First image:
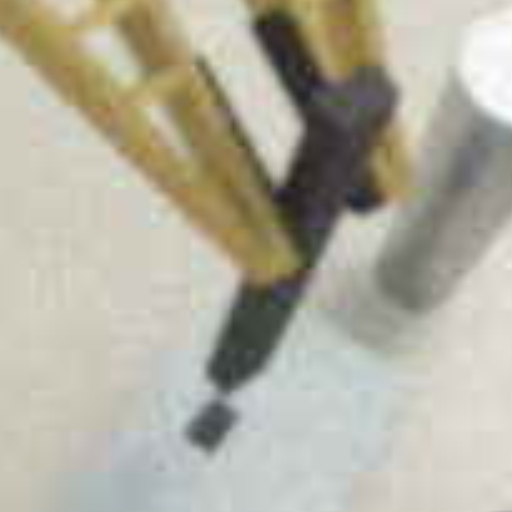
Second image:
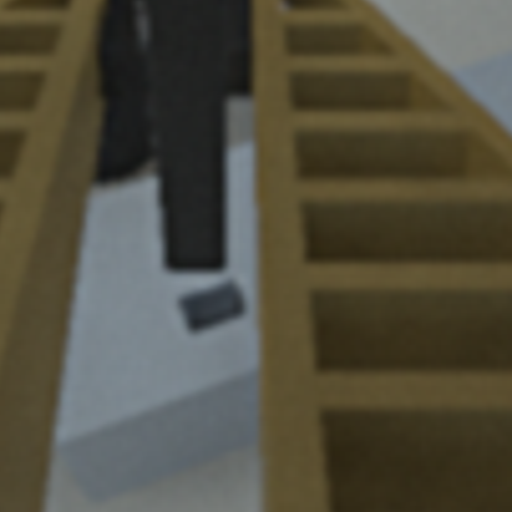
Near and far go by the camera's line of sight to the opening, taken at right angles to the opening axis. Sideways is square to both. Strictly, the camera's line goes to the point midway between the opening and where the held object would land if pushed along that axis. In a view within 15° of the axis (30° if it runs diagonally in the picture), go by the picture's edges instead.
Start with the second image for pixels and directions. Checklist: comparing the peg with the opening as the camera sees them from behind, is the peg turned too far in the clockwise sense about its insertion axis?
Yes
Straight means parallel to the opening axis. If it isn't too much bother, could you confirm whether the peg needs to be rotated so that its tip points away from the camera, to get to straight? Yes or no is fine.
Yes
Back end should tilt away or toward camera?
toward
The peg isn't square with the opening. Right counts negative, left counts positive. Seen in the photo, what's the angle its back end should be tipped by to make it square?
6.1°
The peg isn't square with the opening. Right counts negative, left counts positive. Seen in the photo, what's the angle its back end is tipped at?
-6.1°
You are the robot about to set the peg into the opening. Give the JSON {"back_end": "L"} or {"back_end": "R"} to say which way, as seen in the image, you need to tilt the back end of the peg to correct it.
{"back_end": "L"}
